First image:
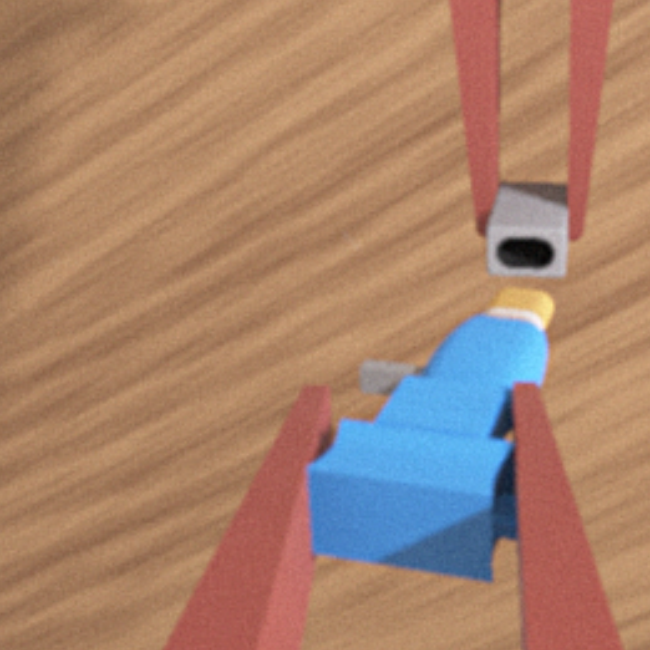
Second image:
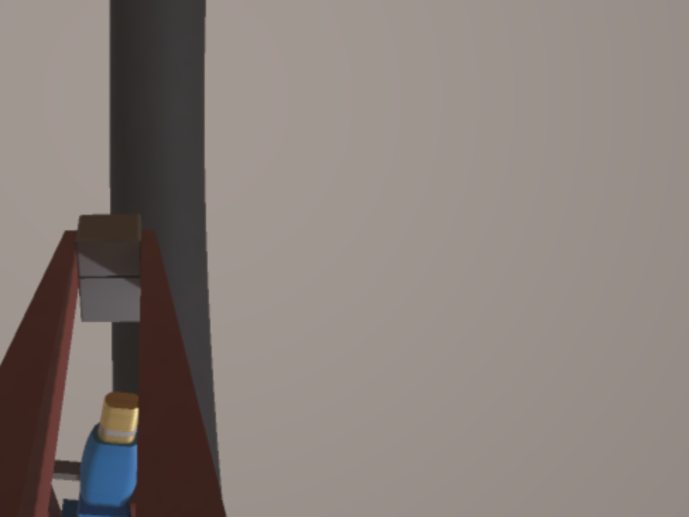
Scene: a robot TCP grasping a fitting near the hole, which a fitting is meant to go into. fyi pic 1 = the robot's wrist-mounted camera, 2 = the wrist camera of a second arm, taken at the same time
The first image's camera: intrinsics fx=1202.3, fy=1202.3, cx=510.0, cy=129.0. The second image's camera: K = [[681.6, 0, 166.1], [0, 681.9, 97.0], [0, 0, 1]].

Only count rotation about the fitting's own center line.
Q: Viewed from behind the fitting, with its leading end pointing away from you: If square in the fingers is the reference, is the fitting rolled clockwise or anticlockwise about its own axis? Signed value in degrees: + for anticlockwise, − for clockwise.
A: 0
